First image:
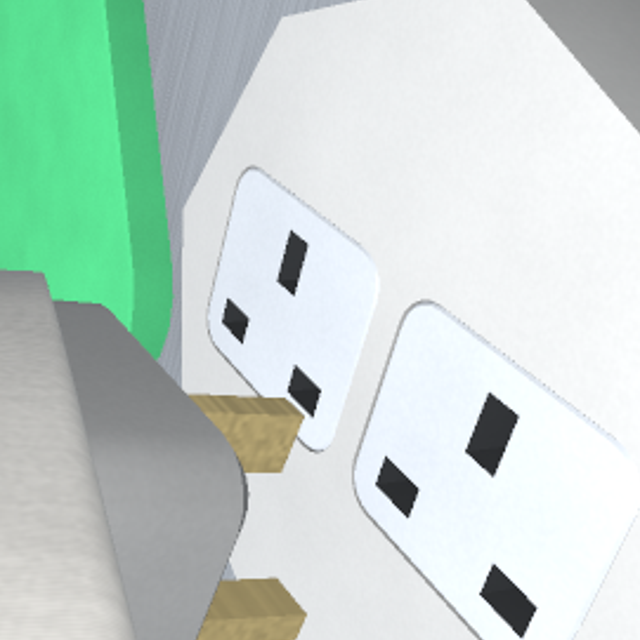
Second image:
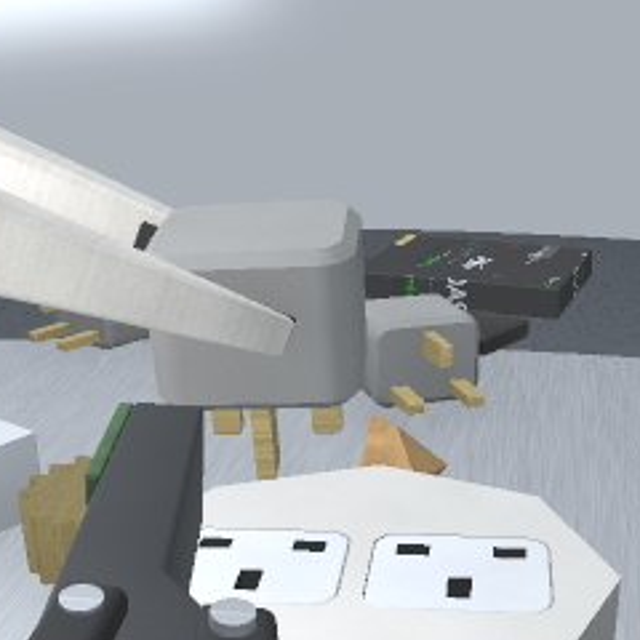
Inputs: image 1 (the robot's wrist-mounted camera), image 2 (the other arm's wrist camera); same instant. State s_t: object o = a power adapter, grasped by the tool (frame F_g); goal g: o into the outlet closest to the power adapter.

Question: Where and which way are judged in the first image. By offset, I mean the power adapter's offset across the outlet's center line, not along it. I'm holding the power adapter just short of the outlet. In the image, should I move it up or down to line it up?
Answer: down
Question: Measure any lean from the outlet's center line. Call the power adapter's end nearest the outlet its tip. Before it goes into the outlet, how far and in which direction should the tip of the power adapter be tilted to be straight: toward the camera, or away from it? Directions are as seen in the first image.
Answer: 7° toward the camera
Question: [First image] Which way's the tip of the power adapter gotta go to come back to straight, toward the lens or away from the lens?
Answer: Toward
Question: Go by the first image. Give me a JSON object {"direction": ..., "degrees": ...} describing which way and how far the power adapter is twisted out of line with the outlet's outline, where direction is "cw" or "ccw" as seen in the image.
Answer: {"direction": "ccw", "degrees": 3}
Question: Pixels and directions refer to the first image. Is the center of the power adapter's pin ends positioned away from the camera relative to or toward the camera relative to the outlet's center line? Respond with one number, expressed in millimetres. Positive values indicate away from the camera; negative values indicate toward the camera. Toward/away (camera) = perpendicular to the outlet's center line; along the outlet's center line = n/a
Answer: 5
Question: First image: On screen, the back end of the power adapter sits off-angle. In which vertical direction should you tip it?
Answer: Down
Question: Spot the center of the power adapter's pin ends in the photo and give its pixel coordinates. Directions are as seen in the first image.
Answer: (266, 486)
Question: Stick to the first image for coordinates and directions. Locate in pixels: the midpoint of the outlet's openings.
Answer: (471, 482)
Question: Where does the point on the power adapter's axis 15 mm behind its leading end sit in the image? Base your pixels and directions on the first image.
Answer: (161, 486)
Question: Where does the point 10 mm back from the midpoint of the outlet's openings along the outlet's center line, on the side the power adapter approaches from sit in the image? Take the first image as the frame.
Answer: (406, 492)
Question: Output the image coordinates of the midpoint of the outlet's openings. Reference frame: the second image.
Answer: (254, 563)
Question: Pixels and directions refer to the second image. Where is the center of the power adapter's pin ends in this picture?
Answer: (273, 452)
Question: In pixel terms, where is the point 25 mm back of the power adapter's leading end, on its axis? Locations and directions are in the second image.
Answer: (263, 347)
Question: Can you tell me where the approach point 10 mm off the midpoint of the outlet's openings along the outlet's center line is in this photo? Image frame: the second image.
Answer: (252, 523)
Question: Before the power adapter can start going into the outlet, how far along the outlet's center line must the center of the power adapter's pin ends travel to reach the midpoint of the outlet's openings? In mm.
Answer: 27 mm
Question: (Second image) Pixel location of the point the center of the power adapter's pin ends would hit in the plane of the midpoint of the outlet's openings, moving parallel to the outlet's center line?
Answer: (279, 562)
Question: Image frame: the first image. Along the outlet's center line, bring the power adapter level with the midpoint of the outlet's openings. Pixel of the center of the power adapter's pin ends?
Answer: (441, 463)
